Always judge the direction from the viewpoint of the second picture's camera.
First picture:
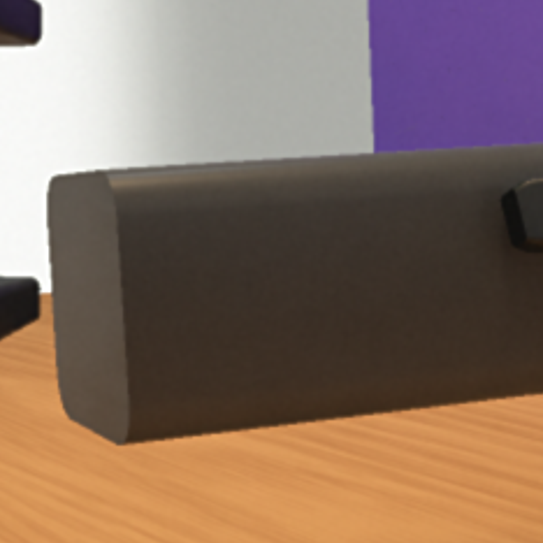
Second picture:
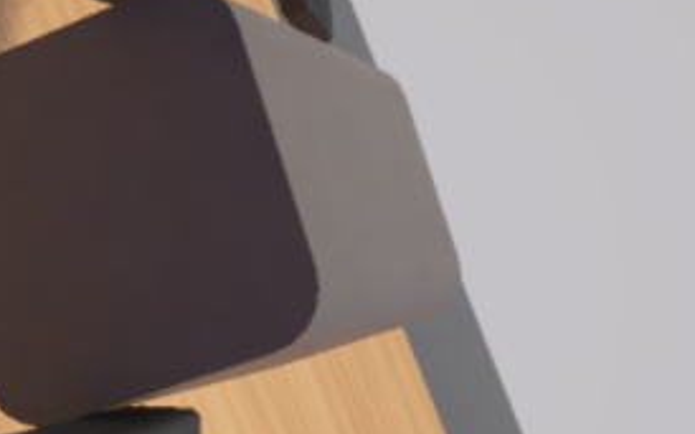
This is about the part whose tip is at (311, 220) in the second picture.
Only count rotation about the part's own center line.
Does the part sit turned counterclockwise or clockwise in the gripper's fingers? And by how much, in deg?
Counterclockwise, 19°
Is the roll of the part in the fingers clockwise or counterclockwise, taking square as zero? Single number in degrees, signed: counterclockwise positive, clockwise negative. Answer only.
19
